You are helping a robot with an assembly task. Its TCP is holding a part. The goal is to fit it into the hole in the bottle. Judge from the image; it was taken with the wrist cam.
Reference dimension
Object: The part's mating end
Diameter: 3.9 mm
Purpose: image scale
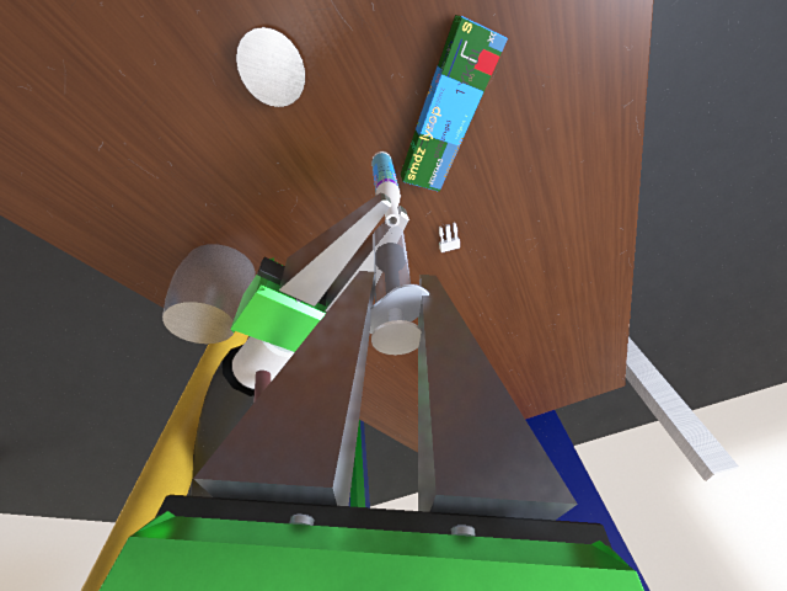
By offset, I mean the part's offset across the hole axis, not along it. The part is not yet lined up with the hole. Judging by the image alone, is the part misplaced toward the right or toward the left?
Toward the left
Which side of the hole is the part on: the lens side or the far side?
the lens side
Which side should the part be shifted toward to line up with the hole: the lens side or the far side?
the far side
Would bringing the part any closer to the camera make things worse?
Yes
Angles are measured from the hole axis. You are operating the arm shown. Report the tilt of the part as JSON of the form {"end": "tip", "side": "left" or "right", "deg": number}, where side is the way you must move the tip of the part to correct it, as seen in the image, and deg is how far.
{"end": "tip", "side": "left", "deg": 2.3}
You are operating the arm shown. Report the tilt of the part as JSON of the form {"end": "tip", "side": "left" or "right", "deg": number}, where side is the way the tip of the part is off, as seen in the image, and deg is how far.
{"end": "tip", "side": "right", "deg": 2.3}
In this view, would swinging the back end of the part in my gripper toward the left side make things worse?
Yes
